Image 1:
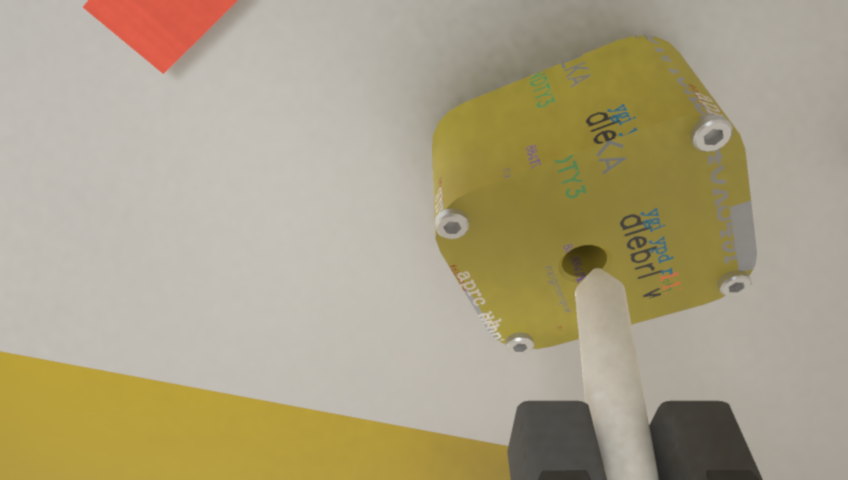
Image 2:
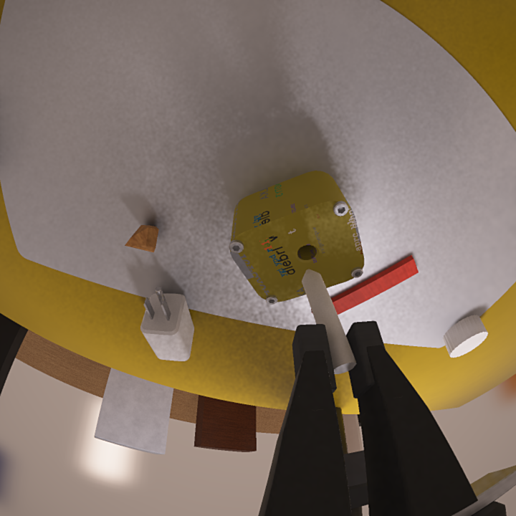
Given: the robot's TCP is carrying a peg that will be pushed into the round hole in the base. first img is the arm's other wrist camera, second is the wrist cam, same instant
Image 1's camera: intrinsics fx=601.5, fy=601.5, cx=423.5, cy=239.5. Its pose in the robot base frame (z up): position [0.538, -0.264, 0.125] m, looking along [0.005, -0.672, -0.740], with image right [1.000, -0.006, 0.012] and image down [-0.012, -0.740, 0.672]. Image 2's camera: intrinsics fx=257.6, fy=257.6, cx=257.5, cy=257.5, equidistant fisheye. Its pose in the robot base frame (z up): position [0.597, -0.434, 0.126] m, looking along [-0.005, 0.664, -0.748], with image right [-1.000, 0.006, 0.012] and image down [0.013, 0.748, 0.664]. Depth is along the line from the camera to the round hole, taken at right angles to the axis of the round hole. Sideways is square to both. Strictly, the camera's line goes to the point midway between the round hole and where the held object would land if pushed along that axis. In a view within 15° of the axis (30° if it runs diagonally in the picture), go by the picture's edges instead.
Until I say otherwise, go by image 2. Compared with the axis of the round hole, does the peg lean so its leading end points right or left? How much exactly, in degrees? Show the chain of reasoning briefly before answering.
Leading end at [308, 270]
50 mm back along its center line: [344, 367]
If it were straight, that would be at [327, 369]
The difference has a component of 17.2 px right
At about 2.8 px/mm, that's 17.2 / 2.8 = 6.1 mm
Its tail end leans asin(6.1 / 50) = 7° that way, so its leading end points left
Answer: left, 7 deg
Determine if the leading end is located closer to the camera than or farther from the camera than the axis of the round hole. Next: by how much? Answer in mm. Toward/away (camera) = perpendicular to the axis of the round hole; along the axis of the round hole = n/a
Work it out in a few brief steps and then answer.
Image 2: leading end at [308, 270], round hole at [307, 254]
Image 1: leading end at [597, 272], round hole at [585, 264]
Let g be the gap along the axis, d the offset away from image 2's camera, and s the offset to the right in image 2
s ≈ -1.4 mm
In image 2 it looks 7.9 mm out along the axis: 0.67 g + 0.74 d + 0.01 s = 7.9
In image 1 it looks 2.2 mm out along the axis: 0.73 g - 0.68 d - 0.06 s = 2.2
Solving: g = 7.0 mm, d = 4.4 mm
Answer: farther, 4.4 mm
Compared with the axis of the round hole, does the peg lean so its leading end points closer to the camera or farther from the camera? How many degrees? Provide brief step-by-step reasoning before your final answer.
Leading end at [308, 270]
50 mm back along its center line: [344, 367]
If it were straight, that would be at [327, 369]
The difference has a component of 2.0 px farther from the camera
At about 1.01 px/mm, that's 2.0 / 1.01 = 2.0 mm
Its tail end leans asin(2.0 / 50) = 2° that way, so its leading end points closer to the camera
Answer: closer, 2 deg
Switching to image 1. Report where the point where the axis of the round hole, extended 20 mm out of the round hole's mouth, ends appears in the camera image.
[607, 338]
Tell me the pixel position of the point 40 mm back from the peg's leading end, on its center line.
[622, 458]
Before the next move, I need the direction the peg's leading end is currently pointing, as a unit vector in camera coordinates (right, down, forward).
[0.12, -0.67, 0.74]
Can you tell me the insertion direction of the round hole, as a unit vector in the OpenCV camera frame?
[-0.01, -0.67, 0.74]
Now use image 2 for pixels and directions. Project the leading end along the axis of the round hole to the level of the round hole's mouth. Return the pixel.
[306, 261]
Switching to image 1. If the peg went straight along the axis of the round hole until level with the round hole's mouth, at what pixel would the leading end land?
[589, 248]
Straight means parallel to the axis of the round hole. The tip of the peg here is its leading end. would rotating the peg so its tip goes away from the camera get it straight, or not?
no
